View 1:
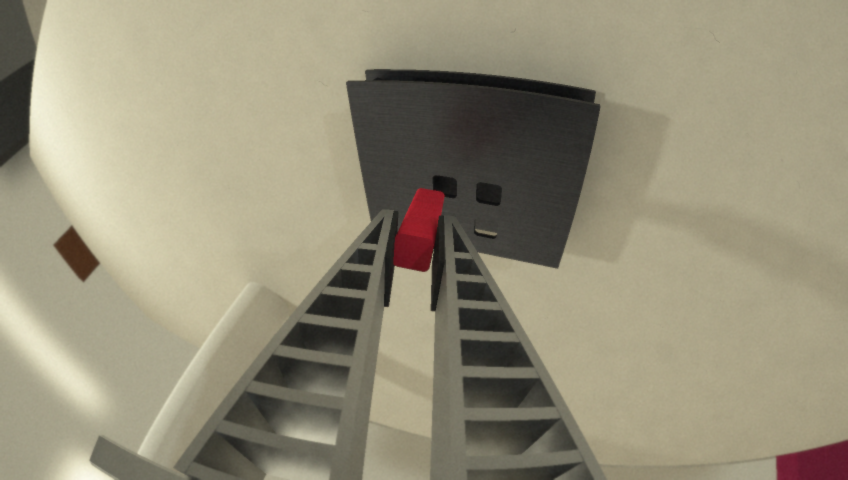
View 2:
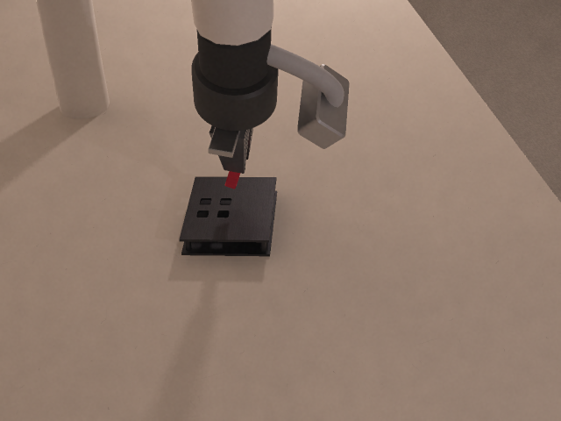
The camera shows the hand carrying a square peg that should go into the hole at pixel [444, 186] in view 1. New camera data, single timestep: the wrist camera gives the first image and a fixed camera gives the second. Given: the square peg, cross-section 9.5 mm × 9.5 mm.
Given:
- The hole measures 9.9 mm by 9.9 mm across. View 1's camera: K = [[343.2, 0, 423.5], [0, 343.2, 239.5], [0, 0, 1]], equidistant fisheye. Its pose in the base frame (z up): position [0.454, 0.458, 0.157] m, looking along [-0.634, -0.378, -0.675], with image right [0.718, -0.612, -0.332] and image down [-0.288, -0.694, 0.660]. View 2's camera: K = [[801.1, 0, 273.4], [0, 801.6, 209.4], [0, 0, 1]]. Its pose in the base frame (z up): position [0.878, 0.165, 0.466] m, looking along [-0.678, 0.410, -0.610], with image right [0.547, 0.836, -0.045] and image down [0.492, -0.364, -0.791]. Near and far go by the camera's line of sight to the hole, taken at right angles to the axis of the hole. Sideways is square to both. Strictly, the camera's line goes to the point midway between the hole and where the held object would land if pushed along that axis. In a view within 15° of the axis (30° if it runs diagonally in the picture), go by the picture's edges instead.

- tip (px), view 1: (429, 203)
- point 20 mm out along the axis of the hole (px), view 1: (428, 218)
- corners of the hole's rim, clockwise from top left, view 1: (432, 174), (456, 178), (456, 199), (433, 195)
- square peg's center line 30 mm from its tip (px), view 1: (416, 242)
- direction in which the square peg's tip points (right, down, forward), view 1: [0.13, -0.44, 0.89]
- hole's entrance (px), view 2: (225, 201)
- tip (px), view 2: (231, 183)
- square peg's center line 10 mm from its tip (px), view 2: (233, 176)
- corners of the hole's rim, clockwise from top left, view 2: (220, 198), (232, 198), (230, 205), (219, 205)
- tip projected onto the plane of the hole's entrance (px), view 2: (232, 201)
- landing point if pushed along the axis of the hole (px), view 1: (445, 173)
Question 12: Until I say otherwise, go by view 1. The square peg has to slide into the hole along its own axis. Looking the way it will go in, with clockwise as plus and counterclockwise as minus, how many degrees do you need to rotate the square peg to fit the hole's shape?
-8°
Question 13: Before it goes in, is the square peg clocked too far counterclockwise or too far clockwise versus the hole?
clockwise
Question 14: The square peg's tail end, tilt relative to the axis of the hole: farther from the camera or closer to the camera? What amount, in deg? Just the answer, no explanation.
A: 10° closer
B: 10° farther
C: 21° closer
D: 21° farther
C
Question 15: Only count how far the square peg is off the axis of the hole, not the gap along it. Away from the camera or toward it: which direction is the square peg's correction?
Away from the camera.
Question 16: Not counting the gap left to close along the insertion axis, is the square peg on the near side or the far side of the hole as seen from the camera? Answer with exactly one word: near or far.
near
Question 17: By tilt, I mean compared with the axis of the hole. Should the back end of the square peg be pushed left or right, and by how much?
Left, 4°
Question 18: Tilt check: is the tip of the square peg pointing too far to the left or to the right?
left
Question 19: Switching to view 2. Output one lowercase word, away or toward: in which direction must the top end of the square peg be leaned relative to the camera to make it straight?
away
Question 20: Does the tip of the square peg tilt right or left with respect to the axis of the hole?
left
